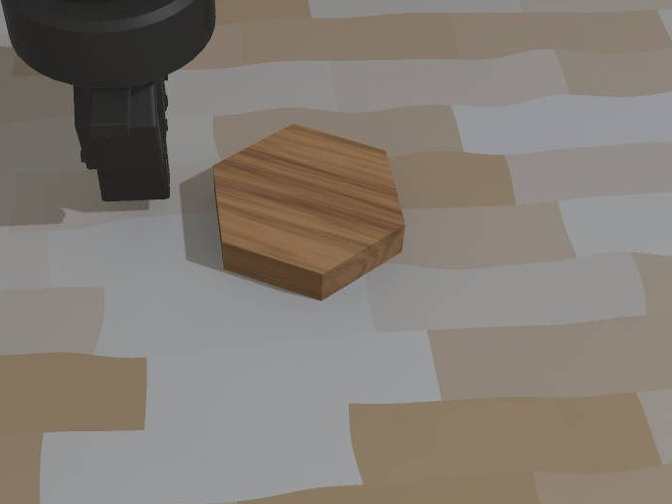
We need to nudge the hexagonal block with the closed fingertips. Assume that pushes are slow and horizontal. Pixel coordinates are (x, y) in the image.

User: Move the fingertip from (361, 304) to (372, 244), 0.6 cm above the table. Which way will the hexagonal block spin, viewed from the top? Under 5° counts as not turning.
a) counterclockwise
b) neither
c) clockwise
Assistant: a
